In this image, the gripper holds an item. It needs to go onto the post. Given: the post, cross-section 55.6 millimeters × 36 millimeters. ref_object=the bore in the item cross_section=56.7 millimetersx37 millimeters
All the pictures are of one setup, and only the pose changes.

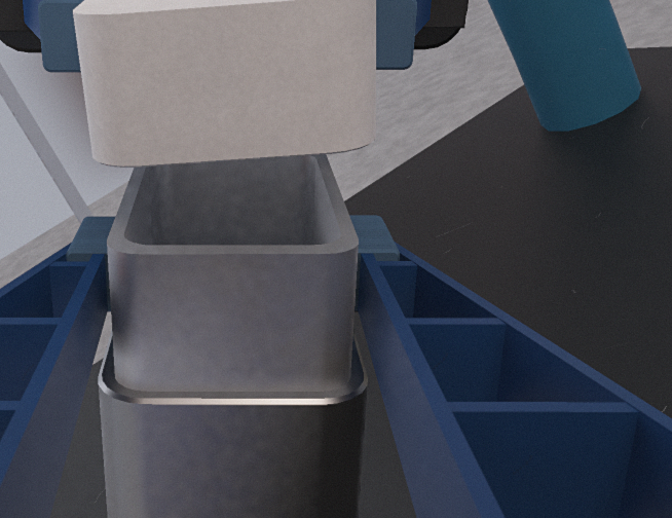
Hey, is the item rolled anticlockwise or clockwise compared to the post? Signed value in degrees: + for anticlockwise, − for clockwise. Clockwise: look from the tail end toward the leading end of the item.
0.4

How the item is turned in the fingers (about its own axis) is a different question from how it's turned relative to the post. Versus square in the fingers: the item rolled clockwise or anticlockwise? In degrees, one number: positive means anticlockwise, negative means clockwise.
0.0

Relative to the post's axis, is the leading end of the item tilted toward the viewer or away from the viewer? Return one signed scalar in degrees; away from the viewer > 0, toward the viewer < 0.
1.4

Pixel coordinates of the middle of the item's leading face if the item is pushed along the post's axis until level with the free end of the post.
[232, 185]

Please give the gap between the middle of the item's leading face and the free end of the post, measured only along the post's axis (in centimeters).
1.34 cm

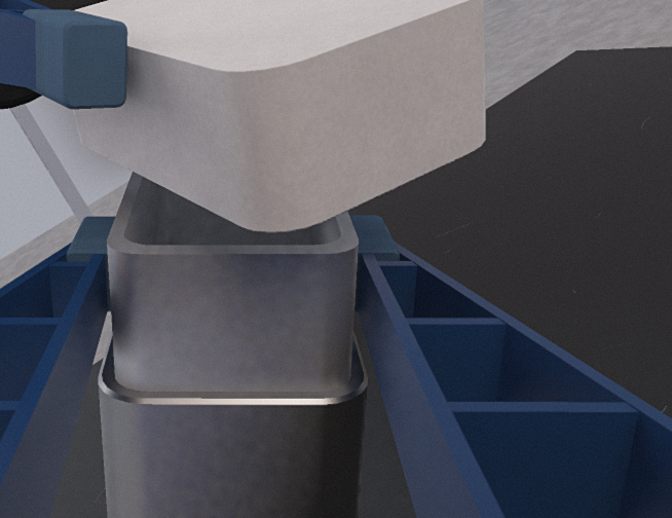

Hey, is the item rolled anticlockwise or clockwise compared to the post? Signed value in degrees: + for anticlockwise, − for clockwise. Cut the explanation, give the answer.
33.8

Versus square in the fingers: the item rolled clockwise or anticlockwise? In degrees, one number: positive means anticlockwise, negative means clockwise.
3.2

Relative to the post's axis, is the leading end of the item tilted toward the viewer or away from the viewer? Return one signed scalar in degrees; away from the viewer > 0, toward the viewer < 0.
6.4

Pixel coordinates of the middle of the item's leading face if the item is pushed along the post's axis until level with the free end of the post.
[262, 207]

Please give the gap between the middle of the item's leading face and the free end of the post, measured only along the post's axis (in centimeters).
1.12 cm

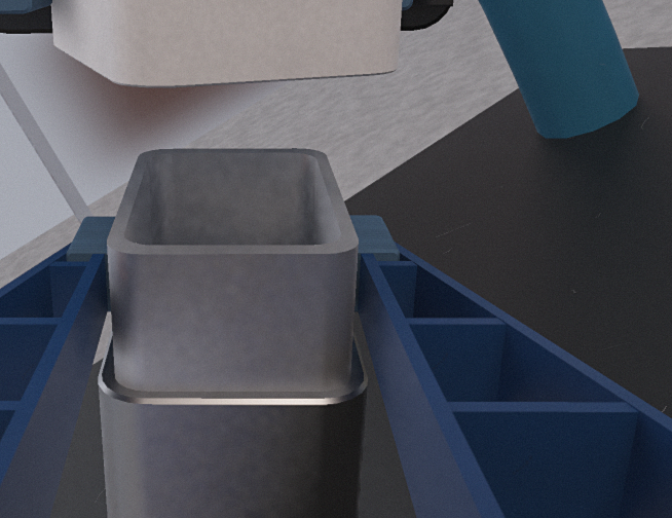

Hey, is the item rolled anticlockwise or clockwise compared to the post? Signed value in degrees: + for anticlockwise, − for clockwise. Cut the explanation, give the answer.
20.2

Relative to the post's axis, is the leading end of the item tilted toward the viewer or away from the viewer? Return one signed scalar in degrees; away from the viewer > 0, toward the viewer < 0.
-2.2

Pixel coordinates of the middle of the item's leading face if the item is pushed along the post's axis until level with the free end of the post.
[206, 192]

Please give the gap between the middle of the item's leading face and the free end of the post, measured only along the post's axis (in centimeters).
2.25 cm

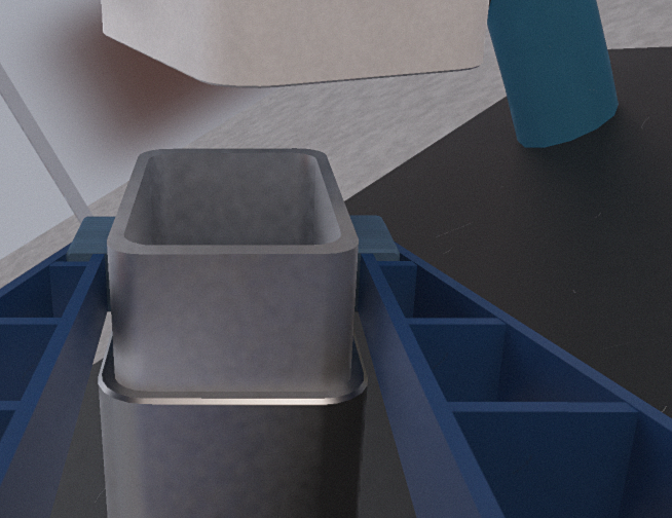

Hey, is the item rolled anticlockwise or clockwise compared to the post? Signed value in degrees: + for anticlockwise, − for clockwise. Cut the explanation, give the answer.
22.6

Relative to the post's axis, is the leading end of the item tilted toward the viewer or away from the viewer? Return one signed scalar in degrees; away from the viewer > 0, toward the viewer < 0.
0.0

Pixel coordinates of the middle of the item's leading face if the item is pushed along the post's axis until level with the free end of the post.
[267, 198]

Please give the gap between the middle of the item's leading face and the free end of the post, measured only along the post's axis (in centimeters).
2.43 cm

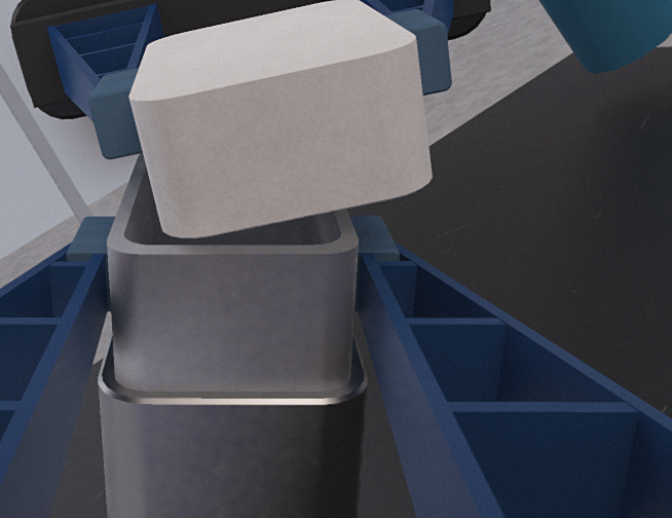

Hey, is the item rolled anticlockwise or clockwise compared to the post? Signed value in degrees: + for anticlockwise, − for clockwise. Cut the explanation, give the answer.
2.0

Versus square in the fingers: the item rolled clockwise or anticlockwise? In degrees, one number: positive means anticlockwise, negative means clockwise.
1.1

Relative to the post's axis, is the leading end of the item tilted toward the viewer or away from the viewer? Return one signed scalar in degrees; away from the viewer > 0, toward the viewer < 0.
1.1

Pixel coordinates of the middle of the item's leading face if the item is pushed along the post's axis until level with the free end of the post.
[281, 182]

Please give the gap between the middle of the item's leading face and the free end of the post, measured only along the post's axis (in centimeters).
0.42 cm

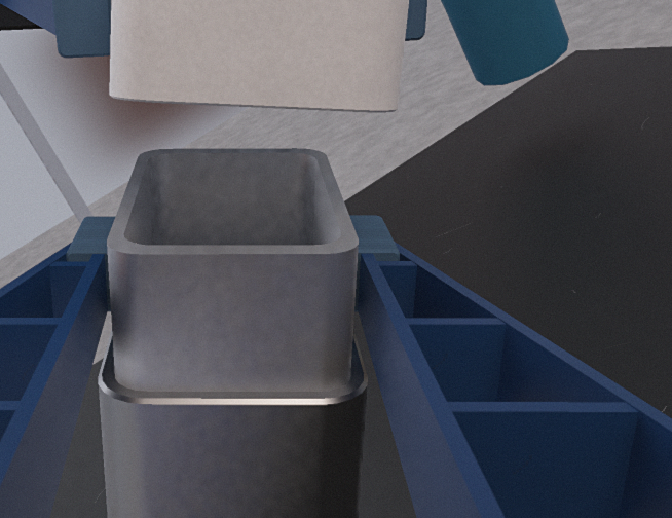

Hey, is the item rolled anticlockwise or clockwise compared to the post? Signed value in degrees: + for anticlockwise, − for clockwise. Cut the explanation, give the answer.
6.1

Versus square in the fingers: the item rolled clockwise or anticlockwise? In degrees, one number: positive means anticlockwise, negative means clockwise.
0.5

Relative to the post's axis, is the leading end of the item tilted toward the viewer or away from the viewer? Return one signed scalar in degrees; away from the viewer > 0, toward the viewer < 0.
-7.9

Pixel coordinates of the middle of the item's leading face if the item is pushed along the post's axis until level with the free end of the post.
[235, 185]

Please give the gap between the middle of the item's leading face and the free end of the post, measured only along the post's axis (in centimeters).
1.59 cm

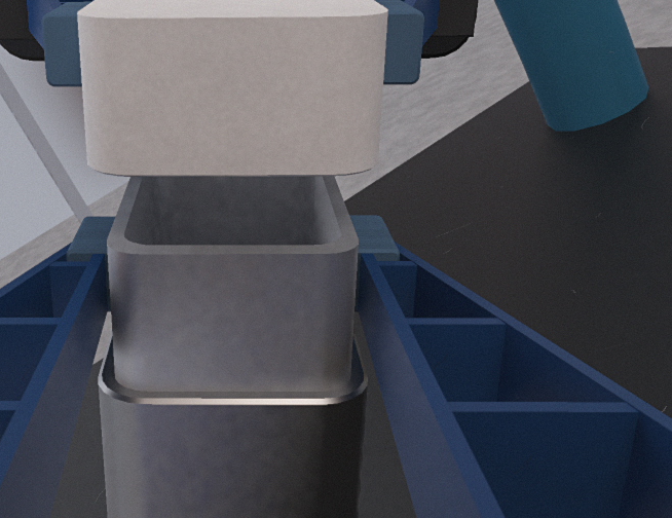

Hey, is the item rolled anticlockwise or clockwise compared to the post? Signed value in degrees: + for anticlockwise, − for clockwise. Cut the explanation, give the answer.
0.0

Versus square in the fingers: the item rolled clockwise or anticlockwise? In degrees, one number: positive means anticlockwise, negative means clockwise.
0.0

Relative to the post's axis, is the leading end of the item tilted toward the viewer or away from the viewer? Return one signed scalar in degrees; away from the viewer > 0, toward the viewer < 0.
0.0

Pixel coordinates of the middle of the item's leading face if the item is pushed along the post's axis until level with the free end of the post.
[232, 191]

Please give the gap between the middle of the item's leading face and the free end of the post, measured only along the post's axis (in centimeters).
1.15 cm

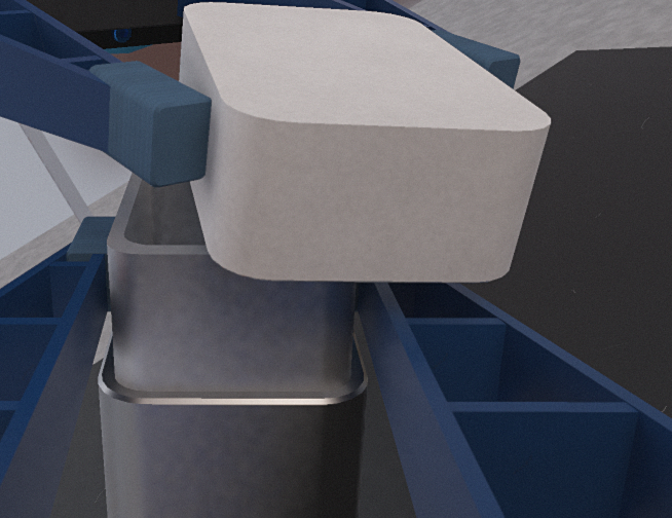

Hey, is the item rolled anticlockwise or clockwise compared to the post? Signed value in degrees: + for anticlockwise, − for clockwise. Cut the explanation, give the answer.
8.7

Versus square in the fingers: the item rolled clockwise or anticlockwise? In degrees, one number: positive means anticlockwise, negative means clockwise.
-28.2

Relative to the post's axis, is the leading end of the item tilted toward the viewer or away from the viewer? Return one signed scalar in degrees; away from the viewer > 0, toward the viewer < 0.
5.6

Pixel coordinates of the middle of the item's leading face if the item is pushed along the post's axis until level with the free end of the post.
[318, 214]

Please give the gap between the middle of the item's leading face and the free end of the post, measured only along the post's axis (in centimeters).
0.47 cm
